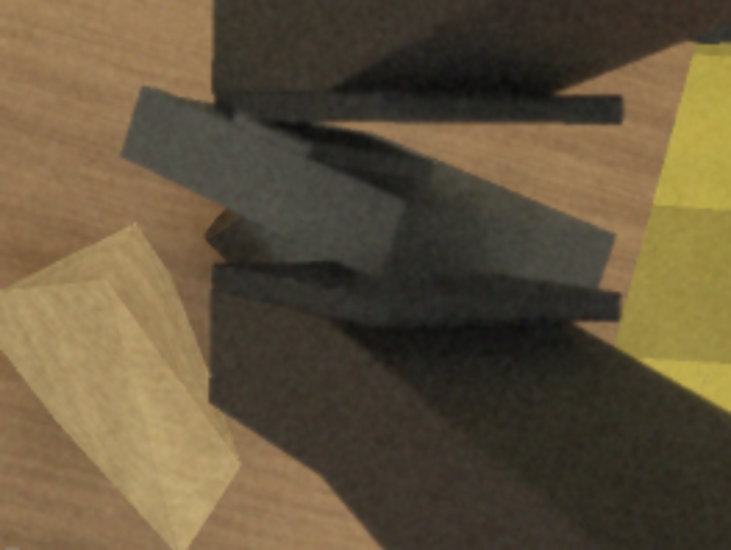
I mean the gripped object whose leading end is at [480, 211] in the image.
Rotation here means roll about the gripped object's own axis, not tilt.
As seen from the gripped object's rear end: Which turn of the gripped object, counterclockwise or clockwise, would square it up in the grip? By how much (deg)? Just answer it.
Counterclockwise, 17°
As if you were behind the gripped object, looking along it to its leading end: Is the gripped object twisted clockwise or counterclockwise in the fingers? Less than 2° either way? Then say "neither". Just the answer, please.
Clockwise
